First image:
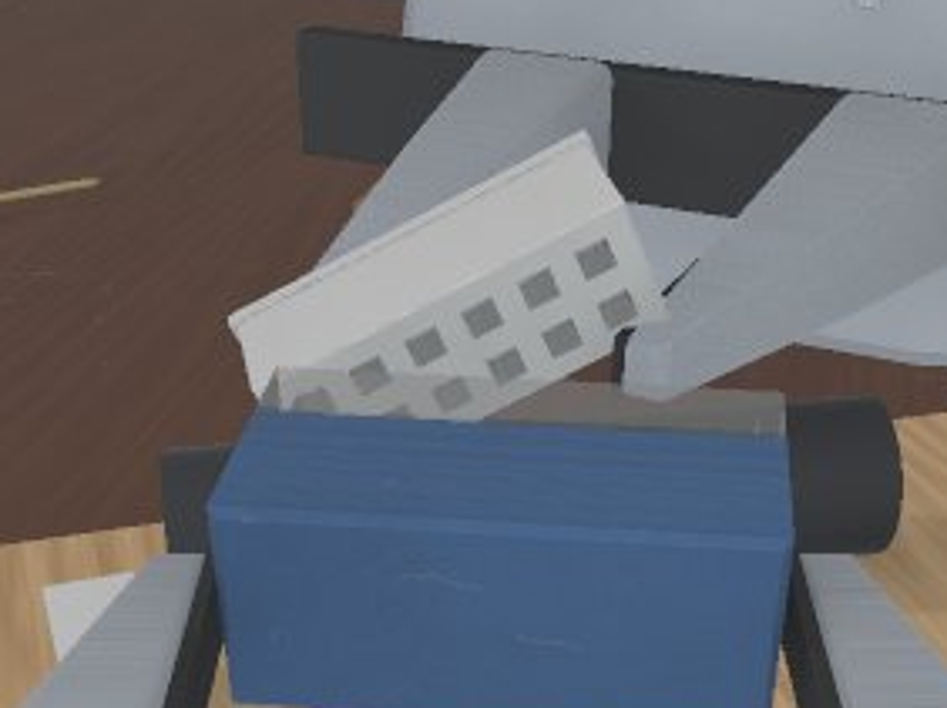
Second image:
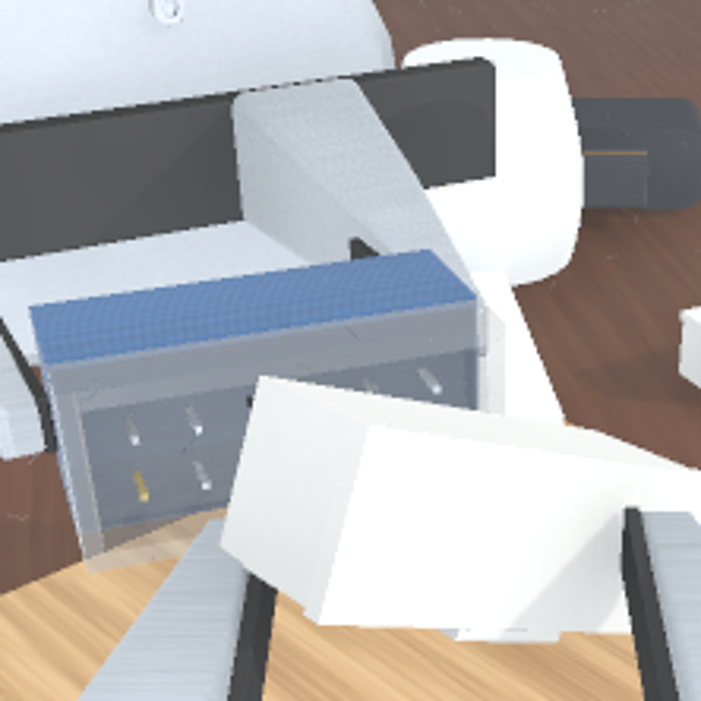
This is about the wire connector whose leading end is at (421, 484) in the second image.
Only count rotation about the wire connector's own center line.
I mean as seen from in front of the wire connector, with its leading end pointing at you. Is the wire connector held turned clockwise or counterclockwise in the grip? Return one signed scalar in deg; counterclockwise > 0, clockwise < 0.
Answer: 21
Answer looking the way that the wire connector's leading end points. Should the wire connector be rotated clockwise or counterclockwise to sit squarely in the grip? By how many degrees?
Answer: Counterclockwise, 21 deg
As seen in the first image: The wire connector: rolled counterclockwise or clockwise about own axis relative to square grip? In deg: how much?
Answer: Counterclockwise, 21 deg
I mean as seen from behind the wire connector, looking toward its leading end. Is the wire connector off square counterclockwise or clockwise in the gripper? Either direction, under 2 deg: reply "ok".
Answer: Clockwise
